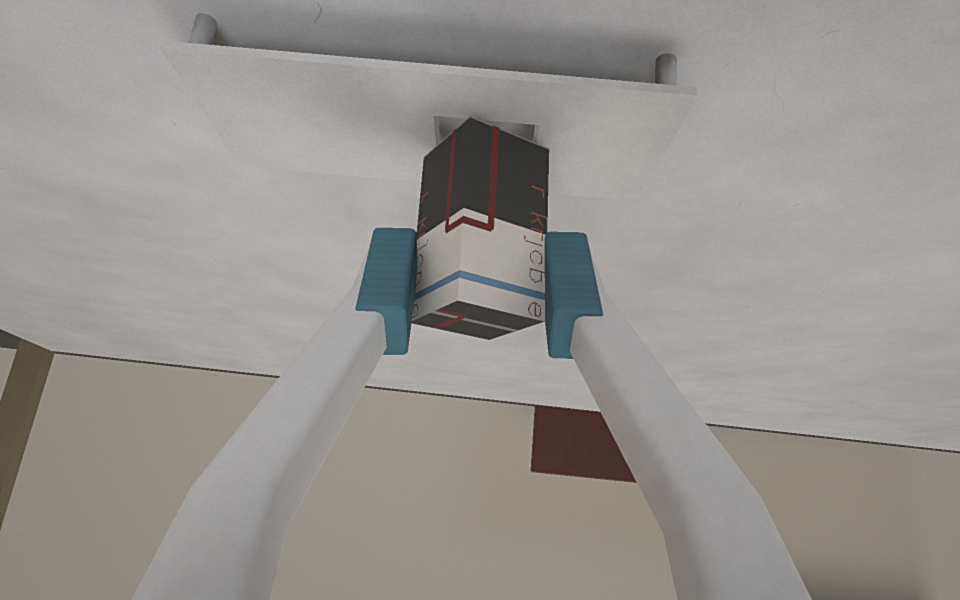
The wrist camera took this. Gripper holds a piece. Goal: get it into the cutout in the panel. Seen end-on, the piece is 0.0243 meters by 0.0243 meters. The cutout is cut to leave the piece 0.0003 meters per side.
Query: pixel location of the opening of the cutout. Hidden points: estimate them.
(485, 148)

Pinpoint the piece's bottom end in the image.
(485, 152)

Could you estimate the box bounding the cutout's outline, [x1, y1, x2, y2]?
[437, 118, 535, 175]

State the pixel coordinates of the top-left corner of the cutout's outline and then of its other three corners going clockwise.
(437, 118), (535, 126), (527, 175), (441, 167)

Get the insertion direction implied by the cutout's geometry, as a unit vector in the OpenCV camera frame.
[0.09, -0.95, 0.31]

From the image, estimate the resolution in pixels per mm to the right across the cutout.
3.7

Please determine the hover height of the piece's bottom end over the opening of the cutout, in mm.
3 mm

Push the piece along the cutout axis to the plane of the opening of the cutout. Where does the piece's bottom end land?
(485, 143)

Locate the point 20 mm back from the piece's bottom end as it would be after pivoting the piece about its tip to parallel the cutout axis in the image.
(478, 220)

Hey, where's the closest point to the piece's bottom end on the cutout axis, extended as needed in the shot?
(484, 157)

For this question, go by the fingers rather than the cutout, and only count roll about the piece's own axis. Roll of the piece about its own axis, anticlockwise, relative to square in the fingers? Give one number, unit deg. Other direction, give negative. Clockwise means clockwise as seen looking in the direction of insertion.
-31

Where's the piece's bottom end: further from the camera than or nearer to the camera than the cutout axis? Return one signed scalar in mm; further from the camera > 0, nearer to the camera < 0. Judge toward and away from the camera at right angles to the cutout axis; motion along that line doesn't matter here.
-3

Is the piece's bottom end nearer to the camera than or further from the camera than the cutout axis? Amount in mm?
nearer, 3 mm

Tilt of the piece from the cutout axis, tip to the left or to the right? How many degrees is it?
left, 2°

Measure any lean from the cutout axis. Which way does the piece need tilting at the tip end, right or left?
Right

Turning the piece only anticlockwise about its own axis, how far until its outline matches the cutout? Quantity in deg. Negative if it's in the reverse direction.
+32
